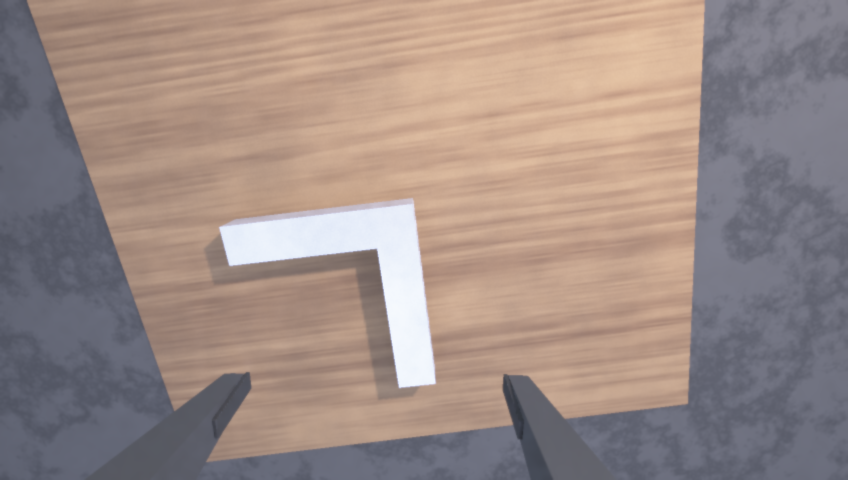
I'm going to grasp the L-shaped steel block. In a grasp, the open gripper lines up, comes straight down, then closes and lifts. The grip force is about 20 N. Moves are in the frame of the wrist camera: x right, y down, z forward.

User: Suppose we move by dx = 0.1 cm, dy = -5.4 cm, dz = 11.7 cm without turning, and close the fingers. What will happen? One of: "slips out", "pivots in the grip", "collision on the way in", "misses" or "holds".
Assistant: collision on the way in

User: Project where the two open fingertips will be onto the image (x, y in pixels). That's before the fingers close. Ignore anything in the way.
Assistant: (338, 220) and (466, 221)

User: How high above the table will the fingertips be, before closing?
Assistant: 1.1 cm
